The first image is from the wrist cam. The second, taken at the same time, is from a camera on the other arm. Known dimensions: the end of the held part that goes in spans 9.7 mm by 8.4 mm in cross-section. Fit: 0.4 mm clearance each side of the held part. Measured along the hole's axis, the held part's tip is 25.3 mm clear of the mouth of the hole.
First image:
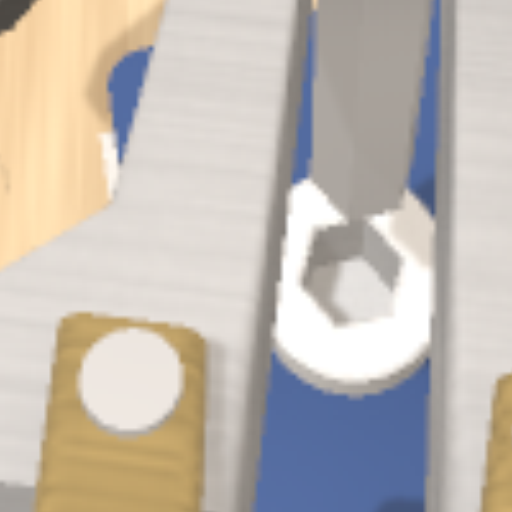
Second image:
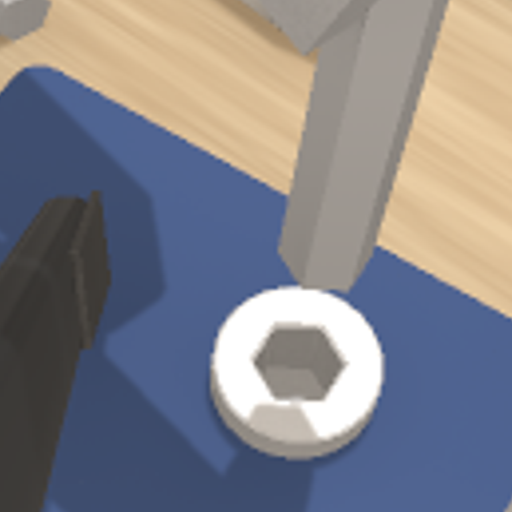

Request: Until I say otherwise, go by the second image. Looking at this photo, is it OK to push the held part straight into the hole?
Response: Yes. It's lined up and straight, so slide it straight in.
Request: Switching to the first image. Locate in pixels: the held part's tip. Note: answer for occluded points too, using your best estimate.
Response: (361, 170)
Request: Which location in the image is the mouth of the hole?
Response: (352, 268)
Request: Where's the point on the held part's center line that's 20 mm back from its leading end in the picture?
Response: (369, 75)
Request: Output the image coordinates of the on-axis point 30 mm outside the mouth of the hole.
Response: (363, 147)
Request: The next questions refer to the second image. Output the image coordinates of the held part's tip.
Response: (324, 256)
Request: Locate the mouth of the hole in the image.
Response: (299, 361)
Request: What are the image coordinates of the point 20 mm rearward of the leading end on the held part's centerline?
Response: (350, 153)
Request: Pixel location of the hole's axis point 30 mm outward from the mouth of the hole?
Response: (331, 235)
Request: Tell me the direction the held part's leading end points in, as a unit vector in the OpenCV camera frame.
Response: [-0.13, 0.51, 0.85]
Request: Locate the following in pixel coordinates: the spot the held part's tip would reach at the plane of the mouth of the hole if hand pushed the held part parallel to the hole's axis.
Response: (297, 361)
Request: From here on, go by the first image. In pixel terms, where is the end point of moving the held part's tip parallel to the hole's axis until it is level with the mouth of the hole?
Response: (352, 270)
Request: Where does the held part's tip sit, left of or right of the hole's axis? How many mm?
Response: 0.0 mm
